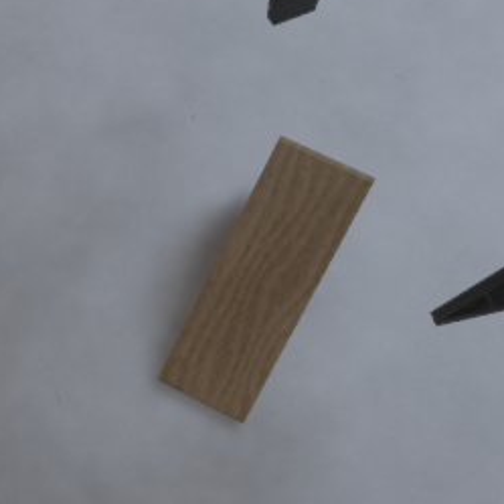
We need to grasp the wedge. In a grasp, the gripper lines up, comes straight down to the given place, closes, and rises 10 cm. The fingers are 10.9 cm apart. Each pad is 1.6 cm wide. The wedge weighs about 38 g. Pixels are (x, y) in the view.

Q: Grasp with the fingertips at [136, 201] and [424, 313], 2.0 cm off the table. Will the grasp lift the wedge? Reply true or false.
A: true
